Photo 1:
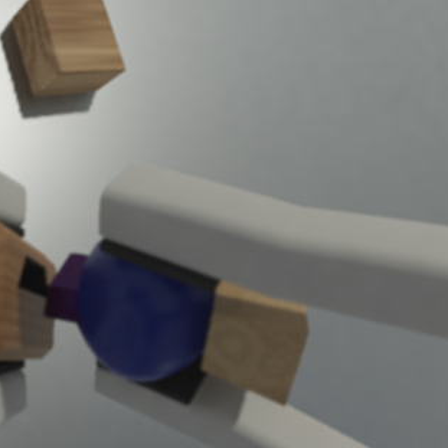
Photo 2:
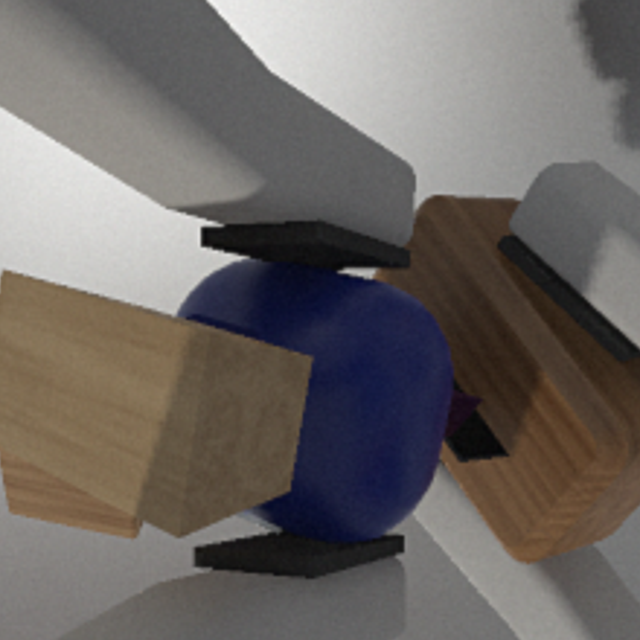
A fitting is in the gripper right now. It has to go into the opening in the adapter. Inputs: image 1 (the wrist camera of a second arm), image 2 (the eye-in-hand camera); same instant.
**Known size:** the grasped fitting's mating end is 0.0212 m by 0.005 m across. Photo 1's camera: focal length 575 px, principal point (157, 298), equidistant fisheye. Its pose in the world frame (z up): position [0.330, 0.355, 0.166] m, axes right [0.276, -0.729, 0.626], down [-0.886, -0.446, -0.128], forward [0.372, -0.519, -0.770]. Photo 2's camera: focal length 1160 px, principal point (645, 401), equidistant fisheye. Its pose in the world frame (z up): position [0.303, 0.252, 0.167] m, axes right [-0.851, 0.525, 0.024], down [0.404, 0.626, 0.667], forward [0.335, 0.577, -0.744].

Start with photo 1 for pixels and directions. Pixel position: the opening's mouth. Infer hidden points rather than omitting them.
(35, 277)

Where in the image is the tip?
(59, 278)

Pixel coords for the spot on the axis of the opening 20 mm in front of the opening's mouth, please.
(136, 278)

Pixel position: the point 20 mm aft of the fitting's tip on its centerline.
(159, 297)

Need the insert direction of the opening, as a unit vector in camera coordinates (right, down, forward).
[-1.00, -0.01, 0.06]

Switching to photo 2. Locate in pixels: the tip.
(410, 398)

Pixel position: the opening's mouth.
(439, 394)

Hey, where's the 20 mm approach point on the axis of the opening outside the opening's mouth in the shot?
(307, 413)

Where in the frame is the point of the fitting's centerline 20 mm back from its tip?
(287, 395)

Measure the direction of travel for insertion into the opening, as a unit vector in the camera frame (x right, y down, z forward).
[0.56, -0.10, 0.82]

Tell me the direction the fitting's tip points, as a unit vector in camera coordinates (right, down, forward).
[0.46, 0.01, 0.89]

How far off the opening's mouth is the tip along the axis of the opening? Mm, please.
4.9 mm

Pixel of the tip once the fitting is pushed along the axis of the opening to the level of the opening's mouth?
(439, 394)

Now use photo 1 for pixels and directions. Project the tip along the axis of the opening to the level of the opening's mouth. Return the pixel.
(35, 278)

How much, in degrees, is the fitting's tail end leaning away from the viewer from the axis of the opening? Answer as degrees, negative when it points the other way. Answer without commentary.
-1

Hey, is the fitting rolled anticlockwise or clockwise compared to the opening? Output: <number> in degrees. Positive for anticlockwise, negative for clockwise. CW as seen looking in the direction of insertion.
35

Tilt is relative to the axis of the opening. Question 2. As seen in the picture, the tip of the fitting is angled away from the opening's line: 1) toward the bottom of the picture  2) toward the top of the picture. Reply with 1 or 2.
2

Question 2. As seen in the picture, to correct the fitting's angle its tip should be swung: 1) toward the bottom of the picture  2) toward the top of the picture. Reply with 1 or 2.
1

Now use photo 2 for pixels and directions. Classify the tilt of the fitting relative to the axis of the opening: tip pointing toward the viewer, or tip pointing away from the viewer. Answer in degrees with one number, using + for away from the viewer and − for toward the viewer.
8

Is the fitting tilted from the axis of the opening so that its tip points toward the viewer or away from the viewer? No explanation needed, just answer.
away
